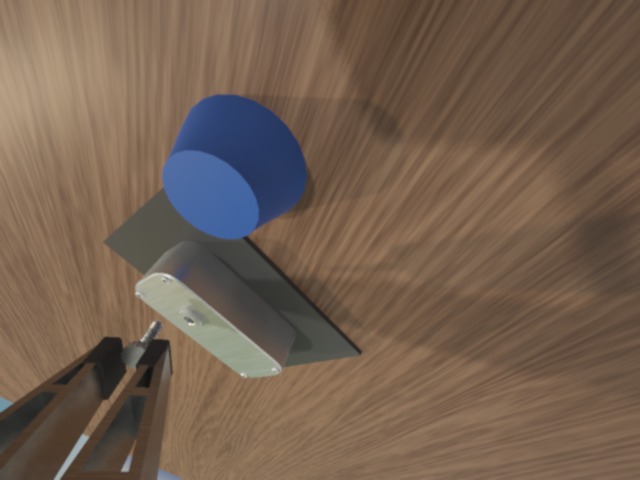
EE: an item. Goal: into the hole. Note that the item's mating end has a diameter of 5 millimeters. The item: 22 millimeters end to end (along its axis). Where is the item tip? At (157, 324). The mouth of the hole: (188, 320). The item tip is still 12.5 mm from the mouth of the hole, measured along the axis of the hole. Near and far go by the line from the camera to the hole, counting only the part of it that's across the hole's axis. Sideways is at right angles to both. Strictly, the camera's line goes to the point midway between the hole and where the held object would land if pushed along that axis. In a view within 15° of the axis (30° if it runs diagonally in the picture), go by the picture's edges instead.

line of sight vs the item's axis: 42°
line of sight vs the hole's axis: 66°

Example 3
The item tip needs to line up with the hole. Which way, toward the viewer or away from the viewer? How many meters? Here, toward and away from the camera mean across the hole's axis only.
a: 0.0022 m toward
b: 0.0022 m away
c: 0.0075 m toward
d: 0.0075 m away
d
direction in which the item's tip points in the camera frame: [-0.04, -0.38, 0.93]
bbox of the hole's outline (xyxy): [183, 317, 194, 324]
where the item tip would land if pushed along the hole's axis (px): (173, 304)
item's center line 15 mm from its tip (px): (143, 346)

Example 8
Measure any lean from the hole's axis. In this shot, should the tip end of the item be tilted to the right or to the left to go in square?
It should be tilted to the right.

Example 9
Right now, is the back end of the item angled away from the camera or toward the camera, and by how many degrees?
Toward the camera, 27 degrees
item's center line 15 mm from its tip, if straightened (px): (136, 352)
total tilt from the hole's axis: 27°
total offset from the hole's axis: 0.0134 m
